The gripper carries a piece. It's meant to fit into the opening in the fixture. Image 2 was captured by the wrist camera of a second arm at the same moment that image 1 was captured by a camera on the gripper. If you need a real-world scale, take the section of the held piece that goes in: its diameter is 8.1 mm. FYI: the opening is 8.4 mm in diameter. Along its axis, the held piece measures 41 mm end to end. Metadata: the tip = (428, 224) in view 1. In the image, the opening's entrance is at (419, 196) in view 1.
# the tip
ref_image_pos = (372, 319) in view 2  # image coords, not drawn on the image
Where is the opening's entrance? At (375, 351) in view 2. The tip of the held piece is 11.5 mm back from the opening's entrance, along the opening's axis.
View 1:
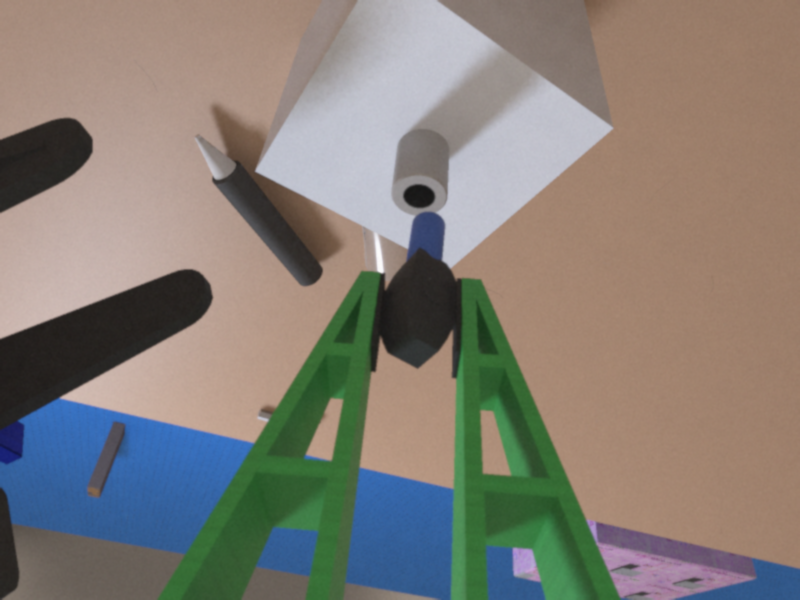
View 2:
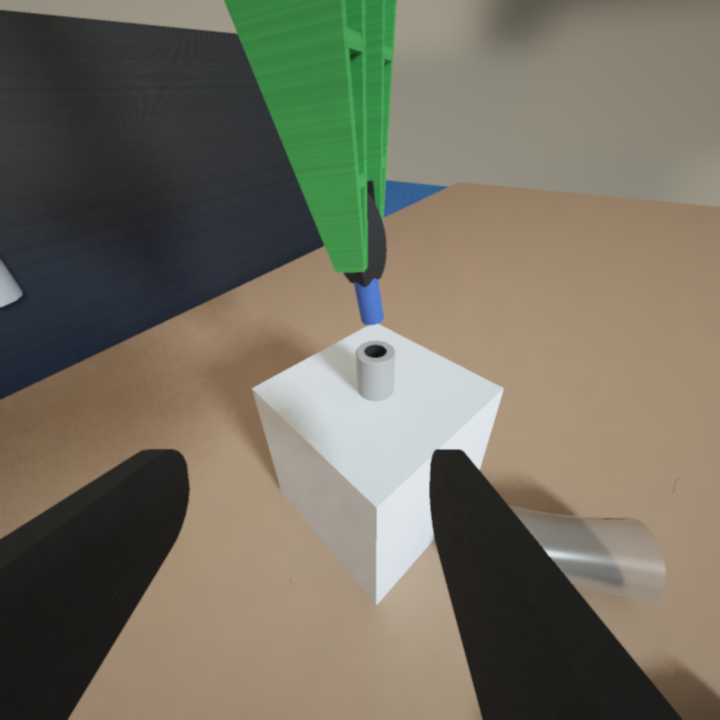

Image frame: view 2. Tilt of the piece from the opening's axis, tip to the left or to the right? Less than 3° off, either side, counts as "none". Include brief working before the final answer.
Tip at (372, 319)
10 mm back along its center line: (368, 294)
If it were straight, that would be at (372, 293)
The difference has a component of 4.3 px to the left
At about 2.98 px/mm, that's 4.3 / 2.98 = 1.4 mm
Its tail end leans asin(1.4 / 10) = 8° that way, so its tip points to the right
Final answer: right

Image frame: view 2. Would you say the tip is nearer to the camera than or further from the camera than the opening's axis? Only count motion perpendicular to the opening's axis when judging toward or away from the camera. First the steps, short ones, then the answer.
View 2: tip at (372, 319), opening at (375, 351)
View 1: tip at (428, 224), opening at (419, 196)
Let g be the gap along the axis, d the offset away from view 2's camera, and s the offset to the right in view 2
s ≈ -1.0 mm
In view 2 it looks 11.2 mm out along the axis: 0.81 g + 0.59 d = 11.2
In view 1 it looks 2.9 mm across the axis (right is positive): 0.97 d + 0.24 s = 2.9
Solving: g = 11.5 mm, d = 3.2 mm
Final answer: further
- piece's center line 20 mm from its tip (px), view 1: (422, 279)
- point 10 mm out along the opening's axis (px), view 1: (416, 224)
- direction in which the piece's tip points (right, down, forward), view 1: [0.11, -0.69, 0.72]
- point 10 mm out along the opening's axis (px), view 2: (375, 328)
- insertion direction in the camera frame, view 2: [0.03, 0.80, 0.60]
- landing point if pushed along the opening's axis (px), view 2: (372, 346)
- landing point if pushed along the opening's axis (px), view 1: (430, 192)
